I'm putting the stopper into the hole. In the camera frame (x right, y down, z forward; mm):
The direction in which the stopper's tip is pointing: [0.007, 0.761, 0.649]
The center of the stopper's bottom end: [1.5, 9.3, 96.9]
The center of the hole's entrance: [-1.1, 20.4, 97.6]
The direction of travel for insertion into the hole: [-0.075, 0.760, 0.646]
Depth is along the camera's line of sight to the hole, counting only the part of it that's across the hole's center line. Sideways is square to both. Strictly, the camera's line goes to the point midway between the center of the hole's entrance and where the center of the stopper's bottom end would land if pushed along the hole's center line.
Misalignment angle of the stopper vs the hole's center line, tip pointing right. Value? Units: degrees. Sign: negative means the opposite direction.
5

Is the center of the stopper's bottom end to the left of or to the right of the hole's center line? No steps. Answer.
Right

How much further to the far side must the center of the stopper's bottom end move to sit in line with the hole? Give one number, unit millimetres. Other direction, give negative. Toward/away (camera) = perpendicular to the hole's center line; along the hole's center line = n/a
-6.8
